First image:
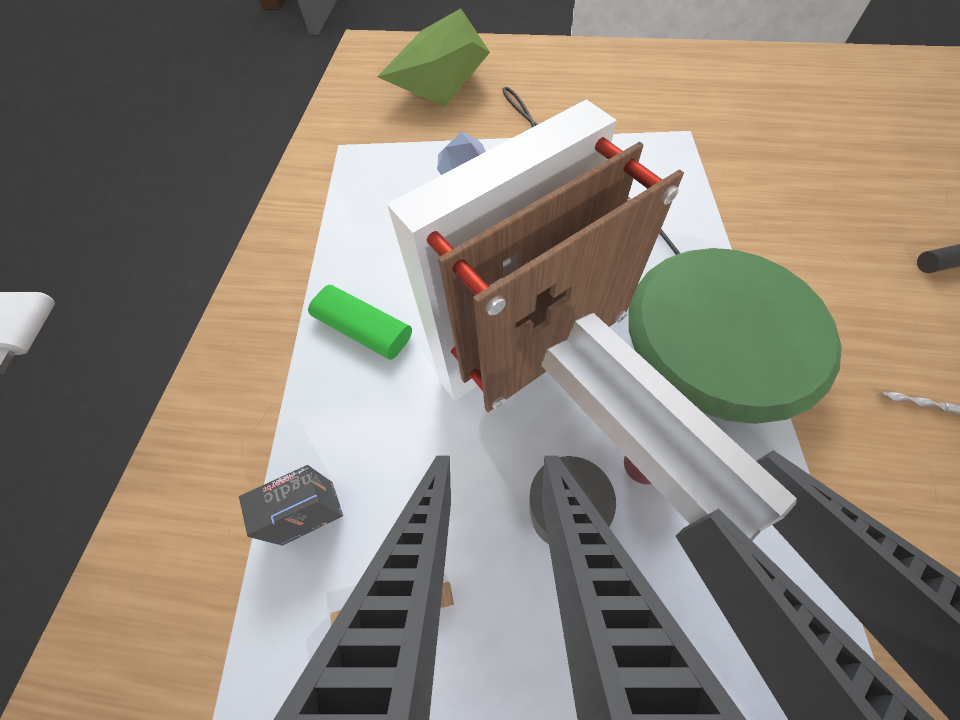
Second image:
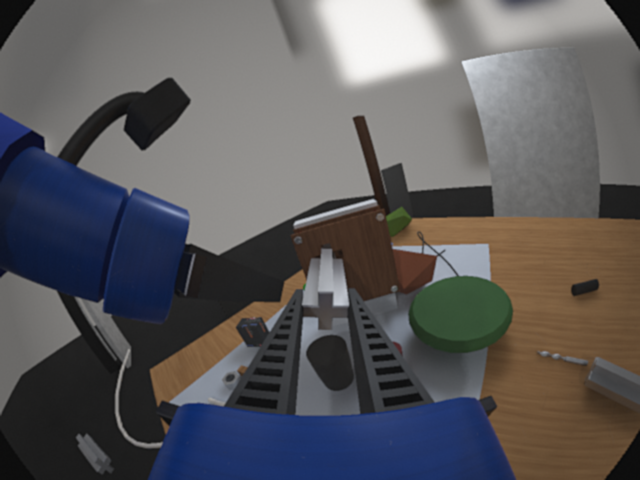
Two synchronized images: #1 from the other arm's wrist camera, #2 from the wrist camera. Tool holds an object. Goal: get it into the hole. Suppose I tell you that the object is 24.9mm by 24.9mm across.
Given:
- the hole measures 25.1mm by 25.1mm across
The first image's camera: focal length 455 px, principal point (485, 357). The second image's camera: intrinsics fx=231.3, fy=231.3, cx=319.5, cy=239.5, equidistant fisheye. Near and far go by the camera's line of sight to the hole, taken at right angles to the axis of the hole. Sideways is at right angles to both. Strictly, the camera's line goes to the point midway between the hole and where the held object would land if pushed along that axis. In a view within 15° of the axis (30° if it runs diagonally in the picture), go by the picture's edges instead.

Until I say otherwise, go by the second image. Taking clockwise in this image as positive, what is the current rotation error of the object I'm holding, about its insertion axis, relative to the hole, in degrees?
+17°
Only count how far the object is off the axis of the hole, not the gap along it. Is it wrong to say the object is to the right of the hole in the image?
Yes
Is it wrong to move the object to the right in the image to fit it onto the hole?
No
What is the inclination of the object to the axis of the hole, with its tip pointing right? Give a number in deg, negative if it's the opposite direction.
1
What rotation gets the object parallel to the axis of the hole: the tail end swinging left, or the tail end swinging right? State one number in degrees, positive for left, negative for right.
-1
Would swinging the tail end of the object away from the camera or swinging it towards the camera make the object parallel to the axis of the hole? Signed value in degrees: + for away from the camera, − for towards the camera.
3
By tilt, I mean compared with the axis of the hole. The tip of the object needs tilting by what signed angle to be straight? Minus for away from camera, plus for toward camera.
+3°
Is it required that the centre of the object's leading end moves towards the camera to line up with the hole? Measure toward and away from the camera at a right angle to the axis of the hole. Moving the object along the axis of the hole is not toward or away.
no
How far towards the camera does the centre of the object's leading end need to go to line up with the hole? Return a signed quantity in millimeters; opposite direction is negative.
-2
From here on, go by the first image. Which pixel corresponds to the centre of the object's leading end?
(570, 342)
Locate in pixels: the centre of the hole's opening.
(543, 311)
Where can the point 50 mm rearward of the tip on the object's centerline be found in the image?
(689, 459)
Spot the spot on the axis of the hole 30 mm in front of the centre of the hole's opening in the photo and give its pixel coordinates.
(603, 371)
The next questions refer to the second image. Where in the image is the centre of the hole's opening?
(329, 257)
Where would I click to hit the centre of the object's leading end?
(326, 263)
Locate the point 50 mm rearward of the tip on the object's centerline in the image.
(325, 292)
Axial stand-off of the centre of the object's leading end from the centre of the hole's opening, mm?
16 mm
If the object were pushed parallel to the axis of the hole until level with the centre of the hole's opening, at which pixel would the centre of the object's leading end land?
(326, 255)
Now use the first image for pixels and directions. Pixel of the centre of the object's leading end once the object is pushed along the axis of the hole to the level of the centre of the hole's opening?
(539, 310)
